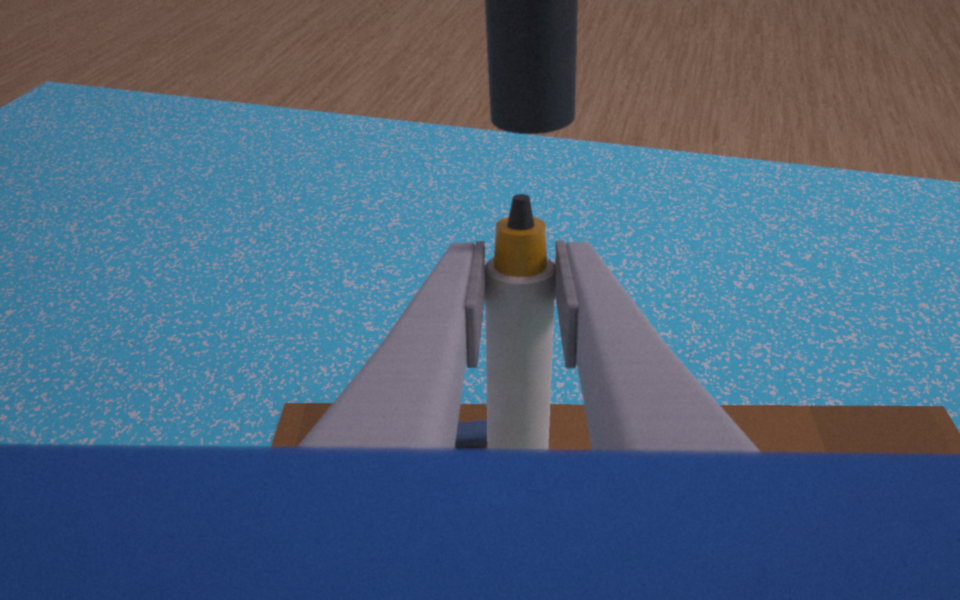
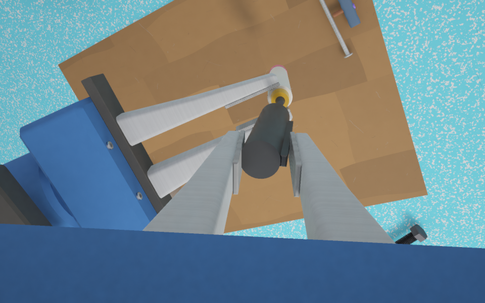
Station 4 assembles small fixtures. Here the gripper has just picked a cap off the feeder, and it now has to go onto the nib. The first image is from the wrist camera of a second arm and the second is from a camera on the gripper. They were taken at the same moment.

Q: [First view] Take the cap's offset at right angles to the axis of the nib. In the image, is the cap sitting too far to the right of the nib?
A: Yes
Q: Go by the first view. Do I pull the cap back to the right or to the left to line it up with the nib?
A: left
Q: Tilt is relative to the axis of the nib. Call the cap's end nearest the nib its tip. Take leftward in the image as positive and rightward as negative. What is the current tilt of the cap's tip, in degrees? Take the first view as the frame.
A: -2°
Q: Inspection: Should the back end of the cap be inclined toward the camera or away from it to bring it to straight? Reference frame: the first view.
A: The back end should be inclined 5° away from the camera.
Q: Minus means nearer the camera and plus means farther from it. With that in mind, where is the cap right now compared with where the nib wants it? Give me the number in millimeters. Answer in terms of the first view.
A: -4.0 mm
